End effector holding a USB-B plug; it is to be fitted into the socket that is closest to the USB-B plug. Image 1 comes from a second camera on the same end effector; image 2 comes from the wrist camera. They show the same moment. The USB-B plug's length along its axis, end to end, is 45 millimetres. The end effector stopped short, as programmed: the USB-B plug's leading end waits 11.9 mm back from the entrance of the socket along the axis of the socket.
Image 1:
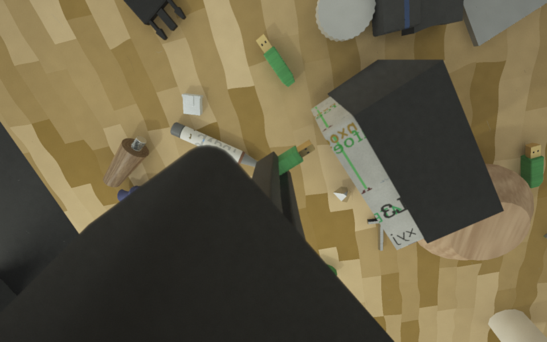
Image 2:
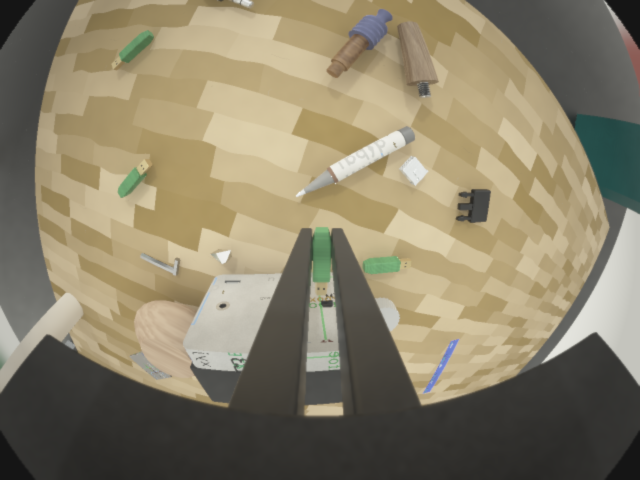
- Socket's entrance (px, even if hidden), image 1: (322, 130)
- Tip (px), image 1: (312, 144)
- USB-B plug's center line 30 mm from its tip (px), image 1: (280, 164)
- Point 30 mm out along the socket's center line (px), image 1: (289, 151)
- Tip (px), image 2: (321, 292)
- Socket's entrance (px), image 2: (327, 303)
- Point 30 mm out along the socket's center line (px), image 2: (328, 267)
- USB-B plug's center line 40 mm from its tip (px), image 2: (321, 237)
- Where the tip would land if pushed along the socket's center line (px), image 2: (321, 305)
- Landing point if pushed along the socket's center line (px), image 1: (326, 136)
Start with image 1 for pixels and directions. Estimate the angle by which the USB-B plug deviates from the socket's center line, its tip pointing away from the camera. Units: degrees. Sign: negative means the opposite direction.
1
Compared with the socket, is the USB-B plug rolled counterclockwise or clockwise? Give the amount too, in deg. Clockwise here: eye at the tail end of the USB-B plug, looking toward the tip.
Unclear from this view: probably between 15° clockwise and 14° counterclockwise. I'd look again from closer, or from another side.
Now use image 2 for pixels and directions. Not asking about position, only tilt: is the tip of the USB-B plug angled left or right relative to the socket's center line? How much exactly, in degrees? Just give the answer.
Left, 1°
